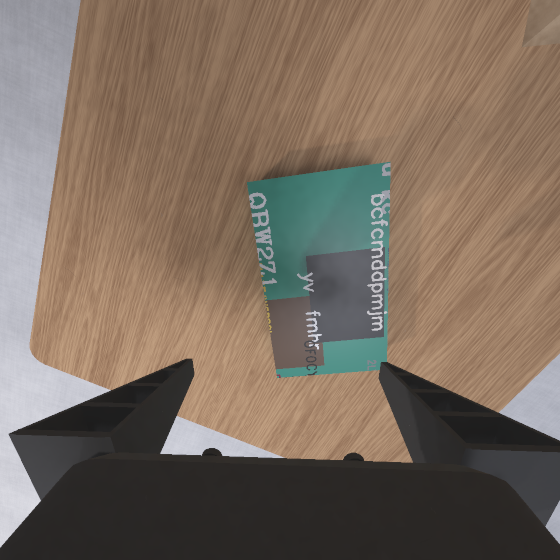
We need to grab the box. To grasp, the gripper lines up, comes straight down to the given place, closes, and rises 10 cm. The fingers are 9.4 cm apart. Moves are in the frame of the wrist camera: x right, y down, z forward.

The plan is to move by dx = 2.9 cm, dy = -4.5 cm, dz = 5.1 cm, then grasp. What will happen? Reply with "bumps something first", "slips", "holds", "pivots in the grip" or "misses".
holds

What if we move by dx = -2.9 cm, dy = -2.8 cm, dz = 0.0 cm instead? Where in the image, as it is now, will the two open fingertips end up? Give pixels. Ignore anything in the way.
(138, 313) and (322, 314)

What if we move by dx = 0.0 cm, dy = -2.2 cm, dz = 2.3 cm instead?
(208, 316) and (361, 317)
